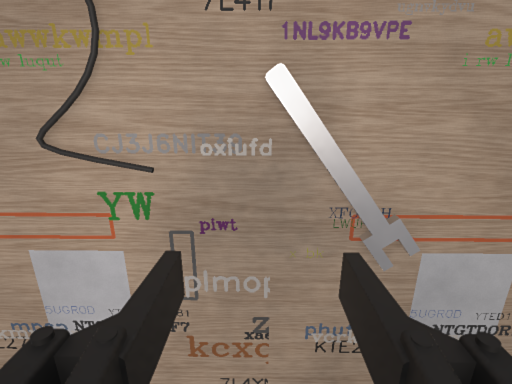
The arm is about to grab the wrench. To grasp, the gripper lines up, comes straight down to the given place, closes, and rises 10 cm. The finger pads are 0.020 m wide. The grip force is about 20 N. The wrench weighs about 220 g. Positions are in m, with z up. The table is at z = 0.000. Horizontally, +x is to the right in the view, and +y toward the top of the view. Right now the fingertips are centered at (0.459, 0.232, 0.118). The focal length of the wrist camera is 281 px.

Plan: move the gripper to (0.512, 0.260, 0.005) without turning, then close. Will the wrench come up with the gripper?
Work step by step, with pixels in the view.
Open fingertips: (290, 153) and (374, 154)
Their height above the table: 0.005 m
Way in: clear.
The fingers overlap it by 0.004 m from their tips.
Width at the pads: 0.032 m
Once gripped, the pads press on it head-on.
Weight: about 220 g
Center of mass: (348, 181), 0.027 m horizontally from the middle of where it's gripped
The pads can hold that.
Answer: Yes.

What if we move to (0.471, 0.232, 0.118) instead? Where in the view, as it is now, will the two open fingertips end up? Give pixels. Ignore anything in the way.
(213, 274) and (371, 275)

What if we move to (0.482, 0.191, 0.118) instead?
(243, 355) and (385, 357)

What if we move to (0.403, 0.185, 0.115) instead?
(70, 356) and (205, 358)

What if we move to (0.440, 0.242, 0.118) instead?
(132, 249) and (294, 251)

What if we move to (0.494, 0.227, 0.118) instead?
(270, 283) and (427, 285)

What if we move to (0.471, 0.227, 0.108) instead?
(216, 269) and (360, 270)

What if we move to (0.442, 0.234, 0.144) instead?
(103, 316) and (307, 318)

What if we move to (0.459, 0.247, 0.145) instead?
(154, 283) and (371, 285)
